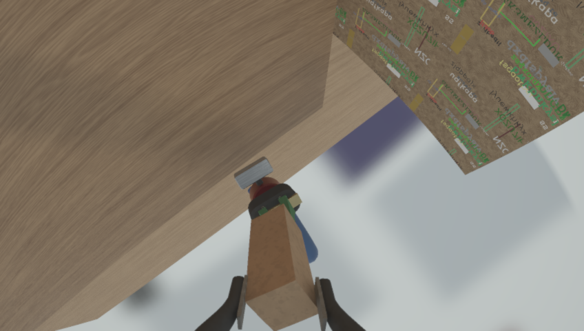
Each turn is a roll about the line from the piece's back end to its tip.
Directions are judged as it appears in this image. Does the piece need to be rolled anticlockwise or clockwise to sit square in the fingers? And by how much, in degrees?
32 degrees clockwise
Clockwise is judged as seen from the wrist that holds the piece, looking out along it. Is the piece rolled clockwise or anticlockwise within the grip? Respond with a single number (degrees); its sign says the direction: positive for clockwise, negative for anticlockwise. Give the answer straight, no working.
-32
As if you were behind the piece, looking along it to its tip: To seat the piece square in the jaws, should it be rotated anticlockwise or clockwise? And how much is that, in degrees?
32 degrees clockwise
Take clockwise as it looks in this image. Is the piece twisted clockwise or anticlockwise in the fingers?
anticlockwise
